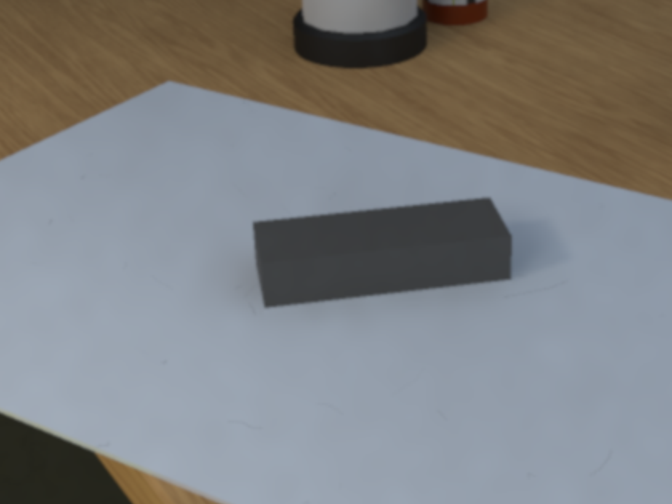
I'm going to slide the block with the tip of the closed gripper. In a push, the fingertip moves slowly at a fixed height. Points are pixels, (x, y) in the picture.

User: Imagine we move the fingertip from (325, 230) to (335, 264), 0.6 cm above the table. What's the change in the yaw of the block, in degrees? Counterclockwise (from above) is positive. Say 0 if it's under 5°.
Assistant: 24

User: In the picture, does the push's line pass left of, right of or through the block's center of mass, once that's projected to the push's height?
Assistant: Left of it

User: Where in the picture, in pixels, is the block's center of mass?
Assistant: (381, 250)

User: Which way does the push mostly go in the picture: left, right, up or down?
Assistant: down
